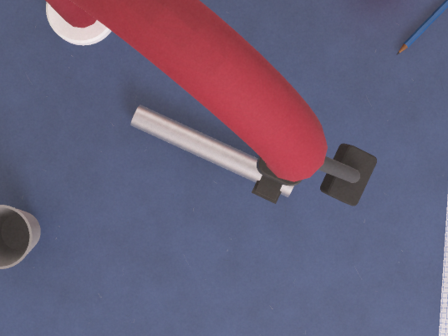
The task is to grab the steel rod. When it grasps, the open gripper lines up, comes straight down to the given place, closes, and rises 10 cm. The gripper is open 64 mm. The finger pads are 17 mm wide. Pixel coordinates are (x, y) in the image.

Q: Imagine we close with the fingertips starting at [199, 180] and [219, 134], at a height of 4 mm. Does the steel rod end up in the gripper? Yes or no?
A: Yes
